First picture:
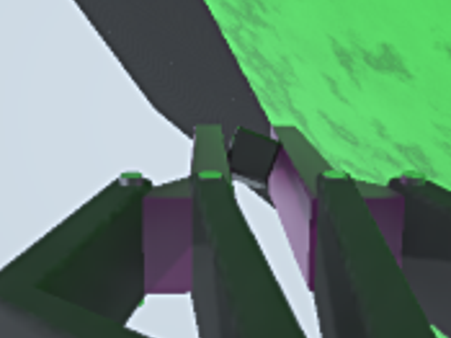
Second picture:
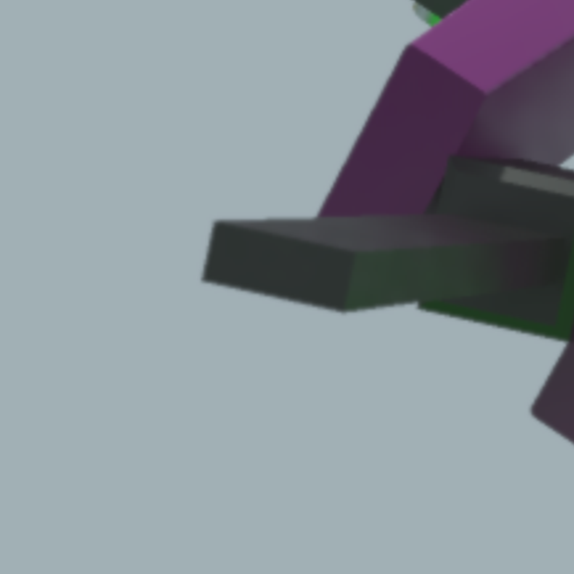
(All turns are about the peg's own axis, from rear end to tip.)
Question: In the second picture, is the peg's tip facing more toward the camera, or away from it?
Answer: Toward
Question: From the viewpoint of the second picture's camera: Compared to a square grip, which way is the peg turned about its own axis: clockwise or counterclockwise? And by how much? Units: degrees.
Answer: Counterclockwise, 21°
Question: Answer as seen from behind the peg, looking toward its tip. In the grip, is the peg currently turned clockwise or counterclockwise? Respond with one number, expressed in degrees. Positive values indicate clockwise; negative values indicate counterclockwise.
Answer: +21
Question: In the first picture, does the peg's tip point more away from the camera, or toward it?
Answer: Away
